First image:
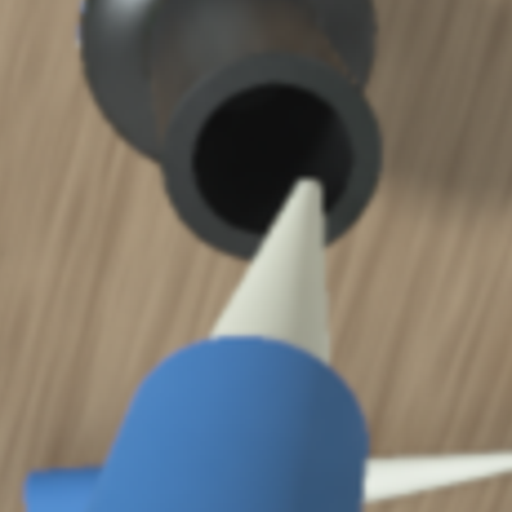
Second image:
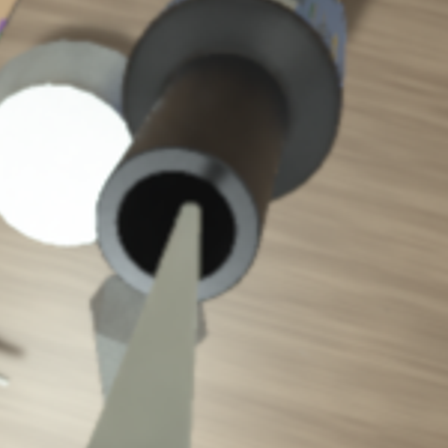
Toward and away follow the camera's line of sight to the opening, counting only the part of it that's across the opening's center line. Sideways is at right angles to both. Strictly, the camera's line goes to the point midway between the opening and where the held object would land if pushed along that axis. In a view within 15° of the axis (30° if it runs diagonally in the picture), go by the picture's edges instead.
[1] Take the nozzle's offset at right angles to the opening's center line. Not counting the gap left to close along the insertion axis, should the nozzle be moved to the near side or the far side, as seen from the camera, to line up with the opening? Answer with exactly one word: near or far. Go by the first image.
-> near
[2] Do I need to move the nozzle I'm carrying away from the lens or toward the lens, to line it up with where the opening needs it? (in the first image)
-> I need to move it toward the lens.
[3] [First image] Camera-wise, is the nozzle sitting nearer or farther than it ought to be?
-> farther
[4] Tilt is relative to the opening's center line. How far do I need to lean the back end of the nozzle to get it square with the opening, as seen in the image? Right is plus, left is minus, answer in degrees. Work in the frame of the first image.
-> 11.2°
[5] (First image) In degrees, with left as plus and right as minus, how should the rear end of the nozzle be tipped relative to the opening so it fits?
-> -11.2°
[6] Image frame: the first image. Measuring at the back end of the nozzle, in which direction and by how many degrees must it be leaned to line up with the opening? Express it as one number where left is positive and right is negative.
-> -11.2°
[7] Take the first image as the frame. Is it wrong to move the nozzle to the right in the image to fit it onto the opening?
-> Yes
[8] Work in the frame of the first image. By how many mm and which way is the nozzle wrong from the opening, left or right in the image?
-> 2 mm right
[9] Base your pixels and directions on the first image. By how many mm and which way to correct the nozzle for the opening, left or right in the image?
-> 2 mm left
